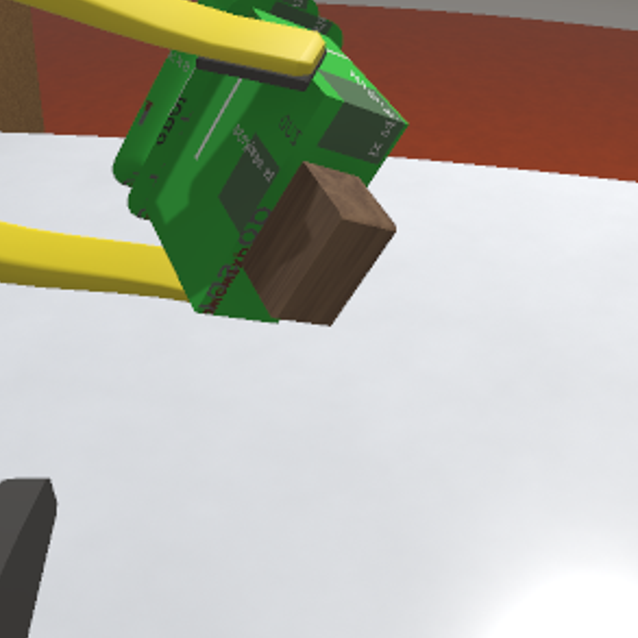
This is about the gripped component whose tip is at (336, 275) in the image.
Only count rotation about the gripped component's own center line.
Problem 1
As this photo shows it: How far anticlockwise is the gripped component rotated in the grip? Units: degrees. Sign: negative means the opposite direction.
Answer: -27.2
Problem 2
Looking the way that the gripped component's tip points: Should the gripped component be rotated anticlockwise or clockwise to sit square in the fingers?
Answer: clockwise
